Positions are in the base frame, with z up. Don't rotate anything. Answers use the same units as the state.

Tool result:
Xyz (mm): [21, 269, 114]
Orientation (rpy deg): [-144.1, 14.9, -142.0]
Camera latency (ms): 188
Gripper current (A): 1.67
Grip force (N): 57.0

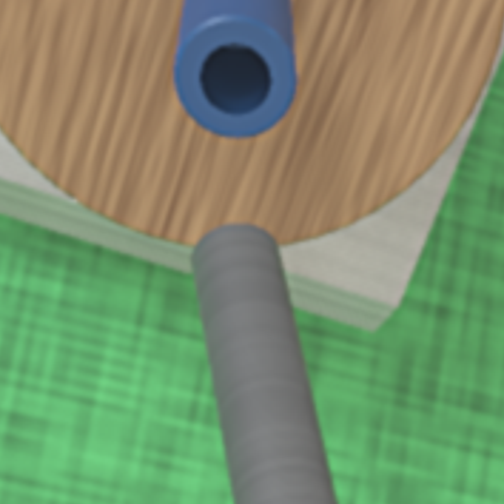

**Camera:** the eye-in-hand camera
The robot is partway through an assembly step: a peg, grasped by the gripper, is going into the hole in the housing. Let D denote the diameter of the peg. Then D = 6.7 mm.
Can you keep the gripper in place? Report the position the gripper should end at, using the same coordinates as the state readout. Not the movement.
[21, 269, 114]
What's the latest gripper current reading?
1.67 A
